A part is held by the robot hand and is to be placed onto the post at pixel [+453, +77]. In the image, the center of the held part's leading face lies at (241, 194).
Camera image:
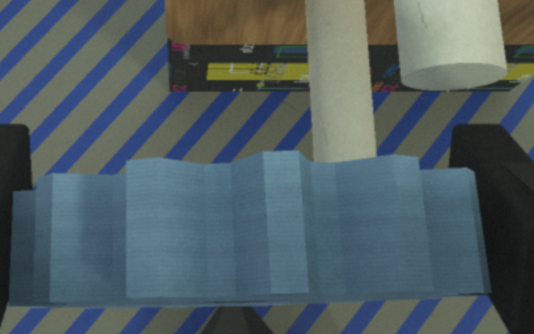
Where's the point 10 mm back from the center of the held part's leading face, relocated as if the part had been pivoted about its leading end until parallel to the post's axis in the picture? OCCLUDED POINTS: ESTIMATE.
(243, 281)

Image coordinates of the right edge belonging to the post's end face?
(506, 74)

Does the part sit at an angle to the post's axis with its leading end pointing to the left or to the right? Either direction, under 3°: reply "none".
none

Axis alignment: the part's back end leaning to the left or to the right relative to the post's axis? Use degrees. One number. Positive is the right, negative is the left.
1

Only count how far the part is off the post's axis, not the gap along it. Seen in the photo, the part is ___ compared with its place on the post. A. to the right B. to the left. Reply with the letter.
B

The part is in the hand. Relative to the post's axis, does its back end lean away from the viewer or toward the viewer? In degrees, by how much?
0°

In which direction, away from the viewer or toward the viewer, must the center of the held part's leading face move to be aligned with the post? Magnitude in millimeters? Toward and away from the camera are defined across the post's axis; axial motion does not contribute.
toward, 11.2 mm

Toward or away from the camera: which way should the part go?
Toward the camera

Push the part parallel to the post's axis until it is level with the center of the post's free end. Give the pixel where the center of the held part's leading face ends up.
(239, 111)

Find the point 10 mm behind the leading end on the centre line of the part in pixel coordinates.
(245, 281)

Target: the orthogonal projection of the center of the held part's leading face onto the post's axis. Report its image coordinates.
(464, 172)
